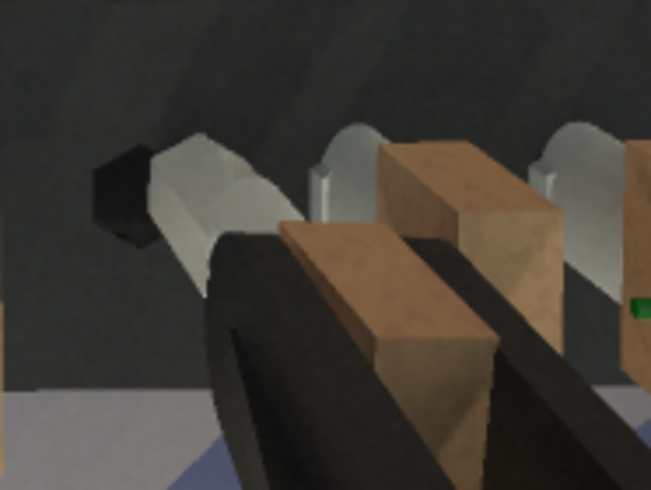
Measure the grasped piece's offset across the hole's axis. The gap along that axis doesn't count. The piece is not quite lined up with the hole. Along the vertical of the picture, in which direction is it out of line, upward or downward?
Upward
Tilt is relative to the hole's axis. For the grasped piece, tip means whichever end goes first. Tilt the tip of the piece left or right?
Right
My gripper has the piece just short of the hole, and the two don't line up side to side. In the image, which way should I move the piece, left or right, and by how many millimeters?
Left, 4 mm
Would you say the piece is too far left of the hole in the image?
No
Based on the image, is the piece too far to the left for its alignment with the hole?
No
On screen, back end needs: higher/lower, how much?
Higher, 4°
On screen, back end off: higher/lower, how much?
Lower, 4°
